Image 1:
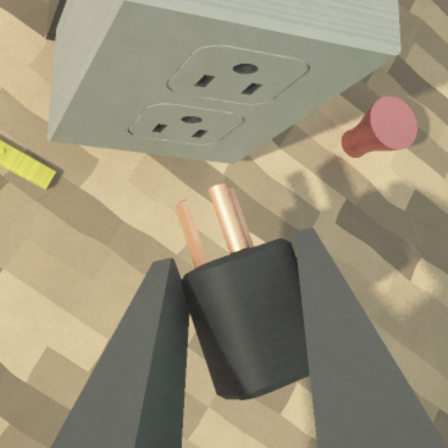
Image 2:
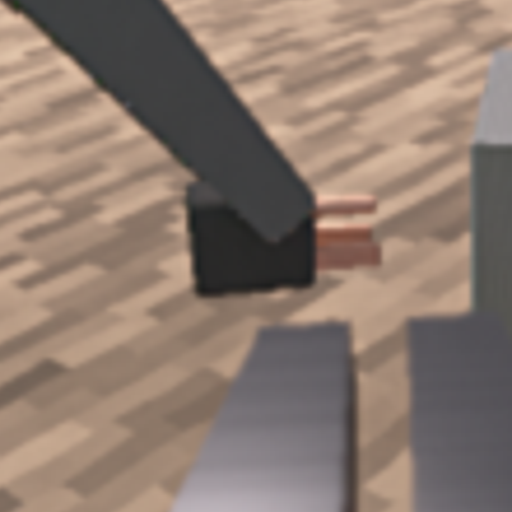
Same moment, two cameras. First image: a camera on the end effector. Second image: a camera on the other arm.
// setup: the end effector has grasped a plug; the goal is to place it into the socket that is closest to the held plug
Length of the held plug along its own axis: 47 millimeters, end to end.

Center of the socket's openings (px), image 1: [236, 77]
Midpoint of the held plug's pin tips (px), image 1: [209, 190]
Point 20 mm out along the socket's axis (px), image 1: [235, 155]
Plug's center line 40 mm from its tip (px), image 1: [264, 351]
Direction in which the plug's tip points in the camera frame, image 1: [-0.33, -0.93, 0.18]
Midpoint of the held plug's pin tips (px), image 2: [375, 225]
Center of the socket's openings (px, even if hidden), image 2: [480, 203]
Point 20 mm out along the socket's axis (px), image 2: [399, 201]
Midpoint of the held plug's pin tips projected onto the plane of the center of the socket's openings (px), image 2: [481, 228]
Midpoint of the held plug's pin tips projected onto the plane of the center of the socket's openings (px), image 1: [211, 87]

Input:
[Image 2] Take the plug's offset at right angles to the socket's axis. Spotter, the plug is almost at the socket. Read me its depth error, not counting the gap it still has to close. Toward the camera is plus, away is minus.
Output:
-6.5 mm

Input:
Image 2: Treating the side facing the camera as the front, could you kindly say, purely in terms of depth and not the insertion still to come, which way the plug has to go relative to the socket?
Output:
Toward the front

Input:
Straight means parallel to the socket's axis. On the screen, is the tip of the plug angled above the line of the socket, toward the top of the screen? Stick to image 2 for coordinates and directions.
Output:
Yes

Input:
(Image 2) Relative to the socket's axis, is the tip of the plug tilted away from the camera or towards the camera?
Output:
Away

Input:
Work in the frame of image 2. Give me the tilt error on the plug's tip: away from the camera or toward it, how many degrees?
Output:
Away from the camera, 19.6°
